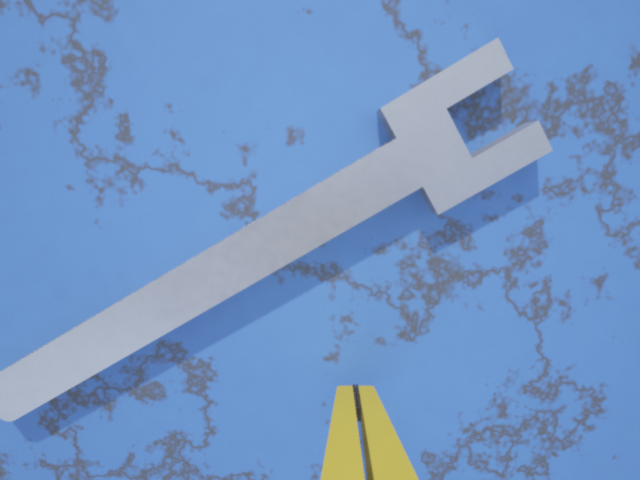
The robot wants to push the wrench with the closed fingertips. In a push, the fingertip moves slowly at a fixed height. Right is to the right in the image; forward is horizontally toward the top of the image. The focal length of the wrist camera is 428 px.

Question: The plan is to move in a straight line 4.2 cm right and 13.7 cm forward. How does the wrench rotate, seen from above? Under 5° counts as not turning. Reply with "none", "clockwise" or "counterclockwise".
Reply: counterclockwise
